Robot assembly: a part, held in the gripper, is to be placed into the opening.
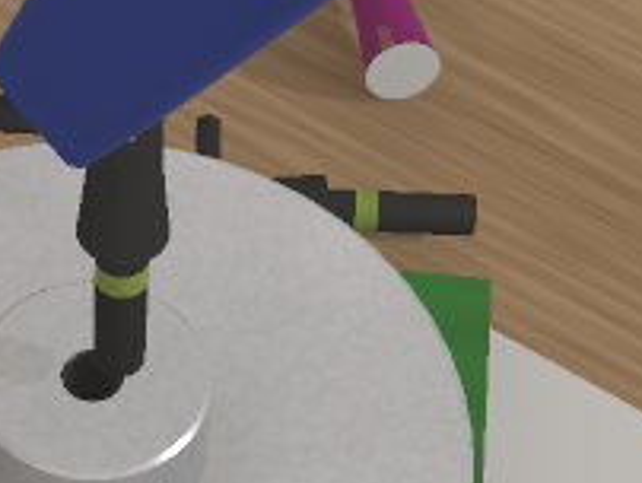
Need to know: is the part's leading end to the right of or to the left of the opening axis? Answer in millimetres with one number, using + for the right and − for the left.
2
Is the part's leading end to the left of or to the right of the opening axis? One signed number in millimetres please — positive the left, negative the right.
-2
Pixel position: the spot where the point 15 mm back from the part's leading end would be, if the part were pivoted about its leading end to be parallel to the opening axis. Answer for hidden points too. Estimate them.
(123, 237)
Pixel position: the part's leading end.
(119, 358)
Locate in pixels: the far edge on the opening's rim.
(93, 351)
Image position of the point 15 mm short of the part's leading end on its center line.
(123, 224)
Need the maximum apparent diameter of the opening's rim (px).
58 px
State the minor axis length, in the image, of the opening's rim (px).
48 px
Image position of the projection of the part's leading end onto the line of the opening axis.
(93, 347)
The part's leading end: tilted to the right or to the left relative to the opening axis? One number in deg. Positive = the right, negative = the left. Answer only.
0.2
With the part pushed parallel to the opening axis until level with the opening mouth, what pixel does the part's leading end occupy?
(117, 386)
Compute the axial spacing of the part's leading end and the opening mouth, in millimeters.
4 mm
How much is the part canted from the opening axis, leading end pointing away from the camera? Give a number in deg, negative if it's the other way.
-4.3
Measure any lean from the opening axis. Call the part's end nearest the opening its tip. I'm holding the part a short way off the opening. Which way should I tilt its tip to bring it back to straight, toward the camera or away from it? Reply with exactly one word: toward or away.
away
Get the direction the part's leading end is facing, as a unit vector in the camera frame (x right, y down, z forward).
[-0.02, 0.59, 0.81]
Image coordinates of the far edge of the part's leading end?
(119, 338)
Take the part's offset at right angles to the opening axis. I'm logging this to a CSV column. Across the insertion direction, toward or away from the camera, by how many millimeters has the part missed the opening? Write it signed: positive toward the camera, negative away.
1
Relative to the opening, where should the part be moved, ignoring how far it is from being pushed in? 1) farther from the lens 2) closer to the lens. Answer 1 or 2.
1
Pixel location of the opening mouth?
(92, 375)
